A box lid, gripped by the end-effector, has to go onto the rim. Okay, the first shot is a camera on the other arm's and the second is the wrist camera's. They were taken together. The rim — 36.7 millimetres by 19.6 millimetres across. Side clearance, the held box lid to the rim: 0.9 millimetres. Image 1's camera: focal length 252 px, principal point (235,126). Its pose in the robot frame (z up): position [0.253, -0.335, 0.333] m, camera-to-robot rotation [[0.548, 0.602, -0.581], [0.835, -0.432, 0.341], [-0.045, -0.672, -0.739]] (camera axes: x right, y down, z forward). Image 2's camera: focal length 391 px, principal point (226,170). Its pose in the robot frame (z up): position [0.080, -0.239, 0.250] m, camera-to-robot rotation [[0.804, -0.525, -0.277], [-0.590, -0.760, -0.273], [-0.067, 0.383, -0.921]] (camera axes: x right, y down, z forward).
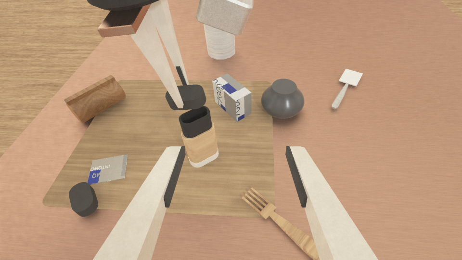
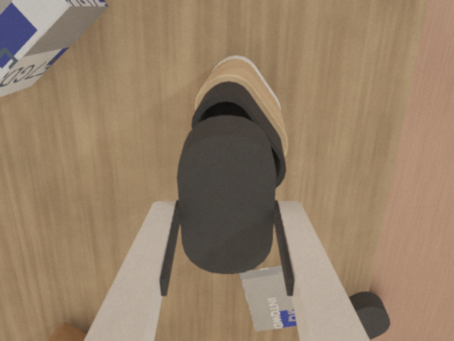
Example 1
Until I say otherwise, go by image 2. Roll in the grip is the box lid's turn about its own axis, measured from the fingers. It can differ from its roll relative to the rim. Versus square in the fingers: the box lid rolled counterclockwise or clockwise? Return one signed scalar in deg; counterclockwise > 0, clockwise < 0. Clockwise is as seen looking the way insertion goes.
0
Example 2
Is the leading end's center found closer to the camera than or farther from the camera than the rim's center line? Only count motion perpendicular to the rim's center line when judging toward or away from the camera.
farther
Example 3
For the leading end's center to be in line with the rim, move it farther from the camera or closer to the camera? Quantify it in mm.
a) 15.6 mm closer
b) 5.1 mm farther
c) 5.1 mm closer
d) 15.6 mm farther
c
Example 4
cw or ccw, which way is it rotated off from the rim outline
cw
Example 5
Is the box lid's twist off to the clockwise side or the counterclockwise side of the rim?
clockwise
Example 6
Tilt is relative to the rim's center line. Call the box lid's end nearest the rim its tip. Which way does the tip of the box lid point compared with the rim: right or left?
Left
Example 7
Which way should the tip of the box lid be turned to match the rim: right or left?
Right
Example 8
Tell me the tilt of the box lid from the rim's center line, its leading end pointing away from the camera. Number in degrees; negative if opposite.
-4
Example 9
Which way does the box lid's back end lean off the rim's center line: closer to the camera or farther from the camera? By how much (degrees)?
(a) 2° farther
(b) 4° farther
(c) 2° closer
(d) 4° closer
b
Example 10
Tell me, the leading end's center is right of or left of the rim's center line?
left
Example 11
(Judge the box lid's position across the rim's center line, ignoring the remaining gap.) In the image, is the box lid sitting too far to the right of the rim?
No
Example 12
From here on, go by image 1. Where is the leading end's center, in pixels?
(187,101)
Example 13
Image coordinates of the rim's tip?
(194,114)
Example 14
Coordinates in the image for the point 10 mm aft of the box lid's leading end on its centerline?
(185,95)
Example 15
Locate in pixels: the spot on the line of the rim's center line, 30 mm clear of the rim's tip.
(189,94)
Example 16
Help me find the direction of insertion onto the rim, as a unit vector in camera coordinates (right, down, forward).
[0.05, 0.67, 0.74]
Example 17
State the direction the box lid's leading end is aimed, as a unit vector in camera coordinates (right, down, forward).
[0.13, 0.62, 0.77]
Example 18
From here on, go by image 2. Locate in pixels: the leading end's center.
(227,184)
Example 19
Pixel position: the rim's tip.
(239,148)
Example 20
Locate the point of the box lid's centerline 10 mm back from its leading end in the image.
(226,203)
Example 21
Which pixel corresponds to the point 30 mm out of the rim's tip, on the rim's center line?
(234,188)
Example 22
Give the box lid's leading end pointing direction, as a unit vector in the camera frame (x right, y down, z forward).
[0.01, -0.46, 0.89]
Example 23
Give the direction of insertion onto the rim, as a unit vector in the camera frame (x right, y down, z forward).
[0.07, -0.38, 0.92]
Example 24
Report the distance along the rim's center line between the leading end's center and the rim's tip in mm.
17.3 mm
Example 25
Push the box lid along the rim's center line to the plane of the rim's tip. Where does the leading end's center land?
(230,162)
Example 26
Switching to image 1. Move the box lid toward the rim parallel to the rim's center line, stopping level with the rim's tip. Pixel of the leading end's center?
(190,113)
